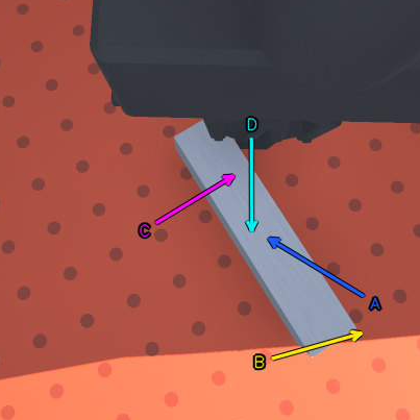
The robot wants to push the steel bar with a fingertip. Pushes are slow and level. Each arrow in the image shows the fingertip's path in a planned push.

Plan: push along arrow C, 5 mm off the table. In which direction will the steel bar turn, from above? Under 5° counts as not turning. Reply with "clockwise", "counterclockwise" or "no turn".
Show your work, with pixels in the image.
The push goes from (156, 222) to (232, 176).
In the image, it goes mostly right.
The center of mass is at (256, 228).
The push's line passes above the center of mass.
Pushing right, above the center of mass, turns it clockwise.
Answer: clockwise
